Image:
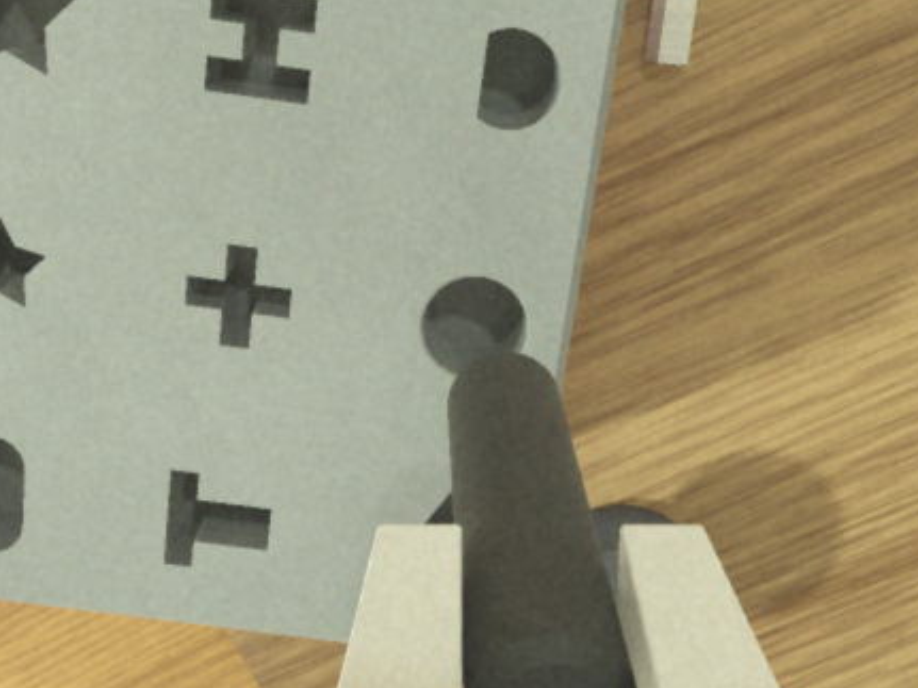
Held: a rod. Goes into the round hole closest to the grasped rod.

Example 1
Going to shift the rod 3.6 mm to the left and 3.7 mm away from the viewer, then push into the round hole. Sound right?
Yes. It's already straight, so go ahead.
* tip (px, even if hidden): x=503, y=401
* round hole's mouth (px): x=475, y=328
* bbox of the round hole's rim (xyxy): [422, 277, 527, 378]
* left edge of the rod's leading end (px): x=460, y=403
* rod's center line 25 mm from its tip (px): x=515, y=475
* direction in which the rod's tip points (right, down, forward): [-0.03, -0.37, 0.93]
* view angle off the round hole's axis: 15°
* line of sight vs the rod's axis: 20°
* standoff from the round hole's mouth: 48.7 mm
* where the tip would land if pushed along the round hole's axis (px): x=496, y=305
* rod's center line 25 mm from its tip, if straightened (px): x=508, y=470
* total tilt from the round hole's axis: 2°
